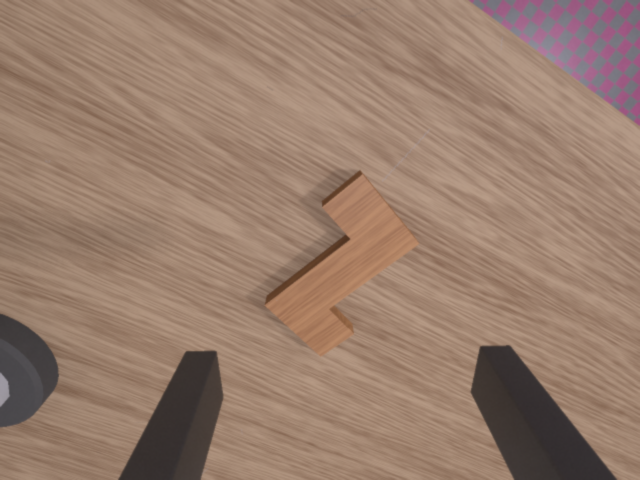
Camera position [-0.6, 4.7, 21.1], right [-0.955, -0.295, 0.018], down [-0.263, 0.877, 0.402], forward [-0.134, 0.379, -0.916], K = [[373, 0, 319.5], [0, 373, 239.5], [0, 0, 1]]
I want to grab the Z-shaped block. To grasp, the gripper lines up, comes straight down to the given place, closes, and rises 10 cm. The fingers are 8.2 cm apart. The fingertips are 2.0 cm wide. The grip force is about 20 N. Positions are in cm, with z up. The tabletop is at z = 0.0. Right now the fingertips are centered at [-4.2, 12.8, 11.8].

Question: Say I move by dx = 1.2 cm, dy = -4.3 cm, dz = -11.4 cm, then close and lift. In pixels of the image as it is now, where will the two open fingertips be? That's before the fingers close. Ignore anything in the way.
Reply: [261, 162] and [409, 160]

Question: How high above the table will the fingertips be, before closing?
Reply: 0.5 cm

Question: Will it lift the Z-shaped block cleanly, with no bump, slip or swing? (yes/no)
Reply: no

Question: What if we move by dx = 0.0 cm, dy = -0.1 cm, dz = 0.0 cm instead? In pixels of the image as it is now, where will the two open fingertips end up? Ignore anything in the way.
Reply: [221, 373] and [476, 368]

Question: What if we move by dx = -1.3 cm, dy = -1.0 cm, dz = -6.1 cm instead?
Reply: [282, 269] and [458, 266]

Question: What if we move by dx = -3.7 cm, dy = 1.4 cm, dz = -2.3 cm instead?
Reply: [317, 377] and [518, 374]
